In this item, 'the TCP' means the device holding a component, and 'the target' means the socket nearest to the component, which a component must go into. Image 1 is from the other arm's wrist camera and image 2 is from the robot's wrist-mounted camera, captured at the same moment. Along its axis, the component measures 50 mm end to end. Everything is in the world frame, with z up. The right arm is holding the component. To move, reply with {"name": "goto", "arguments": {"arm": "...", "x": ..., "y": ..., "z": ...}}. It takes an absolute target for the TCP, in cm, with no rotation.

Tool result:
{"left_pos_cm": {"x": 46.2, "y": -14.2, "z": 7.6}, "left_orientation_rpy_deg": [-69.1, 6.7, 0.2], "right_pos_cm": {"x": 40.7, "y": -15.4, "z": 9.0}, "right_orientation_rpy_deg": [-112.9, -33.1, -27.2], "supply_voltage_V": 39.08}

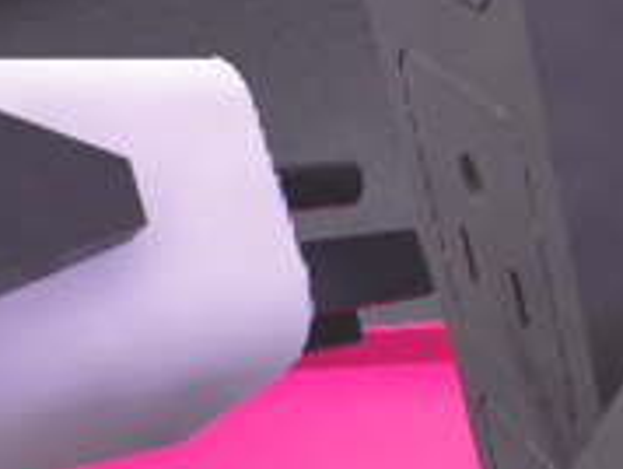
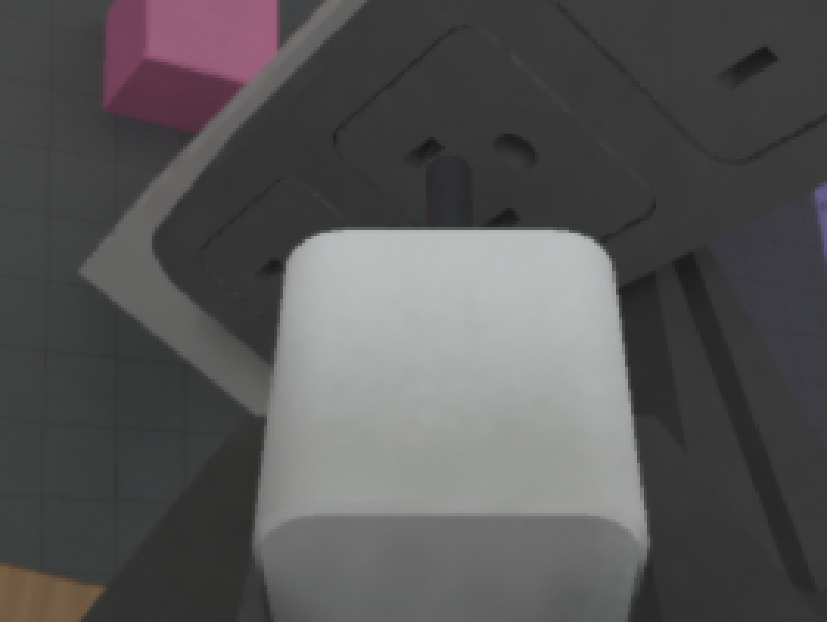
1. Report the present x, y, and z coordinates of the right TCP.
{"x": 40.7, "y": -15.4, "z": 9.0}
